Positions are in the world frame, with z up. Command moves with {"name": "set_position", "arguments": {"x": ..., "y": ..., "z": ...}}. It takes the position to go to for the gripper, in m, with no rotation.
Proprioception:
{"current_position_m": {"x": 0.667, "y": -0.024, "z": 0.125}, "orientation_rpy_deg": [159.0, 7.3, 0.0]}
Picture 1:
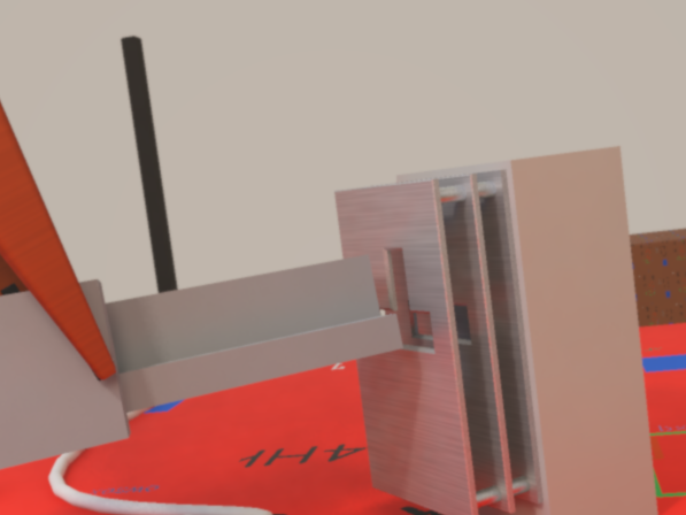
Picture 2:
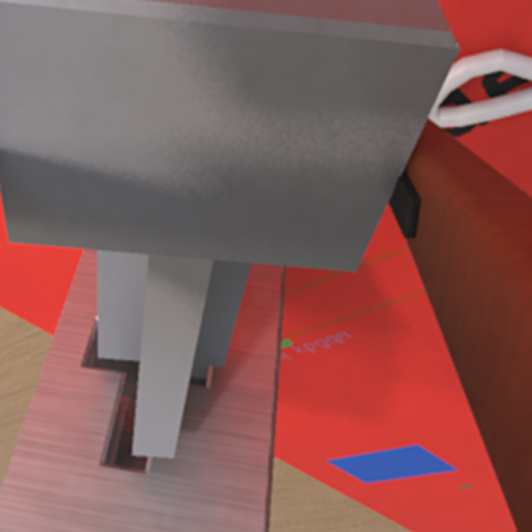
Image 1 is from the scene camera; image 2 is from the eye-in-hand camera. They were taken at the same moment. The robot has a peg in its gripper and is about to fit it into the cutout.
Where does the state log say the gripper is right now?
{"x": 0.667, "y": -0.024, "z": 0.125}
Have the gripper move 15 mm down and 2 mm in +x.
{"name": "set_position", "arguments": {"x": 0.669, "y": -0.024, "z": 0.110}}
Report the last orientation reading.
[159.0, 7.3, 0.0]
